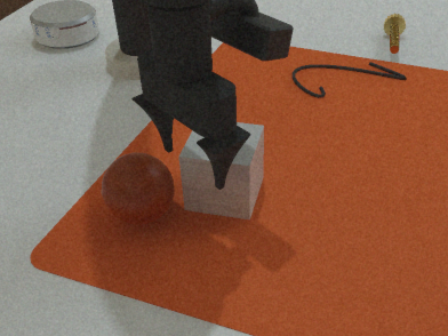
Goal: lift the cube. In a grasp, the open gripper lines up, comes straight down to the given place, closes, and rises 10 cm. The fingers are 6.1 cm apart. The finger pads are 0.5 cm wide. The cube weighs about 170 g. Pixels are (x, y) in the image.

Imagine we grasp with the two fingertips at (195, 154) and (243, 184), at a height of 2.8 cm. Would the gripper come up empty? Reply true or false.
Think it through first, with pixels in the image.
Way in: a finger hits the cube at (241, 157).
Answer: true
